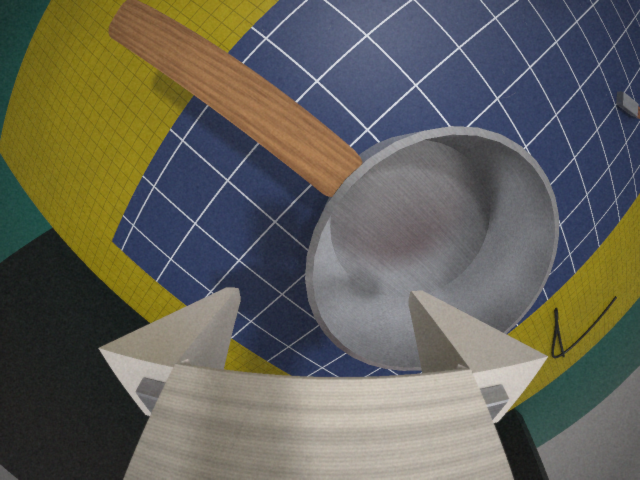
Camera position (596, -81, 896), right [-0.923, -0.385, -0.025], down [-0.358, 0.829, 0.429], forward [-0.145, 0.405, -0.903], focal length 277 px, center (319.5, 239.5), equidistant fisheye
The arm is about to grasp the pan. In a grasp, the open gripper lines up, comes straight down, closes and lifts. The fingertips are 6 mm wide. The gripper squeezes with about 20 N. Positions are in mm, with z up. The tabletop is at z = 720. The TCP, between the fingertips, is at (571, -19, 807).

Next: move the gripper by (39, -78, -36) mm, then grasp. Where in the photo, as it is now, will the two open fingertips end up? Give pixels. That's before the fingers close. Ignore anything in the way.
(233, 79) and (391, 78)

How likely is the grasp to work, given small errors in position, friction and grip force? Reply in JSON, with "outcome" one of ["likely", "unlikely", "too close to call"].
{"outcome": "unlikely"}

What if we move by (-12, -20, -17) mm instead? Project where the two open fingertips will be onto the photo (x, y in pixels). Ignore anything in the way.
(287, 246) and (443, 248)

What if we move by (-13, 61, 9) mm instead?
(236, 391) and (368, 397)
